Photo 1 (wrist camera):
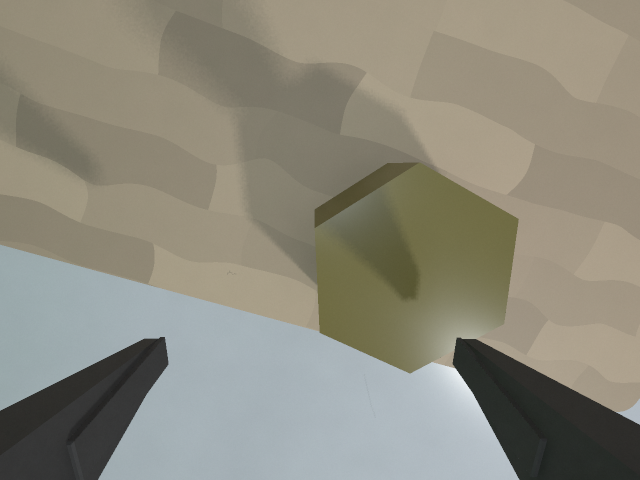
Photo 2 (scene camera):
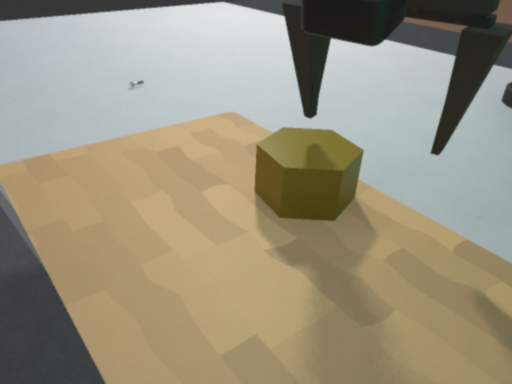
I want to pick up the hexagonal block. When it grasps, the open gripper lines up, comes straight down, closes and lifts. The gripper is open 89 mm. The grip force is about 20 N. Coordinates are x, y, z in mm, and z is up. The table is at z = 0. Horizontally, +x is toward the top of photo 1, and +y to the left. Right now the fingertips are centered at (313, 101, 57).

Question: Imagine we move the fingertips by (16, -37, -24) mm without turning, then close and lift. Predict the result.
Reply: It's held firmly, and lifts cleanly.

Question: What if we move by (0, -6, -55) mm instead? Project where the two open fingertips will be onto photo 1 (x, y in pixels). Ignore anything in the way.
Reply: (235, 280) and (413, 281)

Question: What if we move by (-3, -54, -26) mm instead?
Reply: (336, 313) and (554, 314)

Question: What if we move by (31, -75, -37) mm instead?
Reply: (387, 225) and (598, 228)
